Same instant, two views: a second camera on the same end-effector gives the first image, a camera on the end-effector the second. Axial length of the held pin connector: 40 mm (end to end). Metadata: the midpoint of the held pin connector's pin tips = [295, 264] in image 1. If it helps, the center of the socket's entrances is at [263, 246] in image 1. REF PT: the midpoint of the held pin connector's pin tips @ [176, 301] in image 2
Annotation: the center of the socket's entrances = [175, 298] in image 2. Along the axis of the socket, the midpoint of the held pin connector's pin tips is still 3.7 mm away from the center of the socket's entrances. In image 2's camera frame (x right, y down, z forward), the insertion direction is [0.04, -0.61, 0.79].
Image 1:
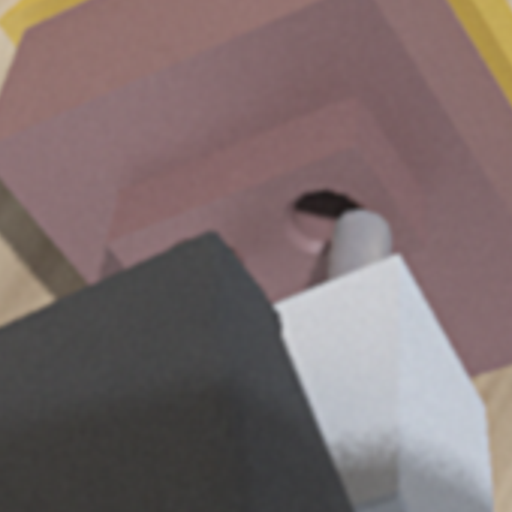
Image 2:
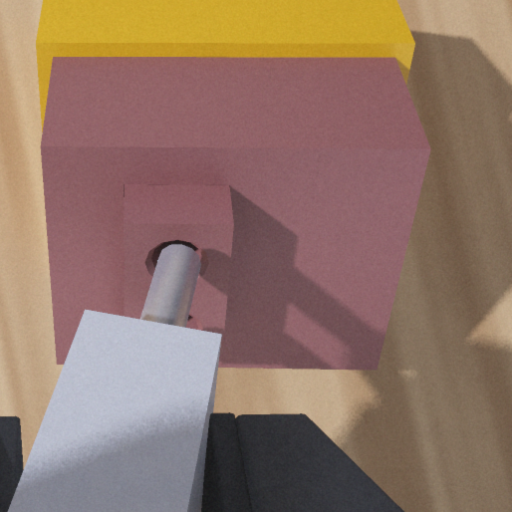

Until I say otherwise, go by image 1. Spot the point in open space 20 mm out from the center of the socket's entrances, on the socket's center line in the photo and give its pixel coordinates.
[241, 440]
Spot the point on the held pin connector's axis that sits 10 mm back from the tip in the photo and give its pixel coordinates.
[286, 334]
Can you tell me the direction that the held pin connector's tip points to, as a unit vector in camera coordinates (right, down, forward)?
[0.13, -0.31, 0.94]
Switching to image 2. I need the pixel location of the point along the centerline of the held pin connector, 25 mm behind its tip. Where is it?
[130, 477]
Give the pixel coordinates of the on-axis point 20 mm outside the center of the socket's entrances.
[180, 442]
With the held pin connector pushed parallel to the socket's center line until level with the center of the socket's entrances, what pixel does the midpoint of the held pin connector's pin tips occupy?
[176, 278]
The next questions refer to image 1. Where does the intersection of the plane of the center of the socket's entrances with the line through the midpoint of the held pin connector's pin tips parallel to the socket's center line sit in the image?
[298, 232]
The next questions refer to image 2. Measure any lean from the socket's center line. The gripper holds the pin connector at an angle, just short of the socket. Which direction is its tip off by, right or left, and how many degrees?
Right, 11.4 degrees
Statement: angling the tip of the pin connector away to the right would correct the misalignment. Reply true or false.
false
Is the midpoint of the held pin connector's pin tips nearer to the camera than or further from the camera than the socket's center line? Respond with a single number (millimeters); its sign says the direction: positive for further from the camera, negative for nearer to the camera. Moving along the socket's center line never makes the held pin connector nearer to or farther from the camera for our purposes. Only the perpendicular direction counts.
-3.4
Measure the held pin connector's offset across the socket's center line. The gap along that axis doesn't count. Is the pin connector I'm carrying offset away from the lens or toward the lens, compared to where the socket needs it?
It's offset toward the lens.
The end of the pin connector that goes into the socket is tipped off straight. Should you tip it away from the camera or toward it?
toward
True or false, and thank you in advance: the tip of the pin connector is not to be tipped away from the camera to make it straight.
True
